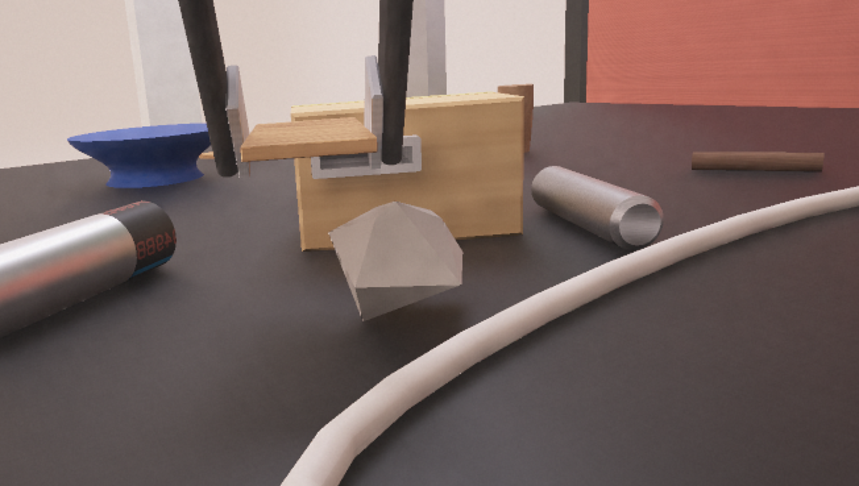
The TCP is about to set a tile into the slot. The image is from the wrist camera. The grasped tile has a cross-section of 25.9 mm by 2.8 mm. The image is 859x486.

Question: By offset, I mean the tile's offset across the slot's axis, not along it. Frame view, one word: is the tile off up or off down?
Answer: up

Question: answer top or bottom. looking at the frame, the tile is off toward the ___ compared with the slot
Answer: top

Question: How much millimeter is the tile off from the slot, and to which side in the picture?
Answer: 18 mm to the left

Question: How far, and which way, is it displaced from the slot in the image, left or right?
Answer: 18 mm left
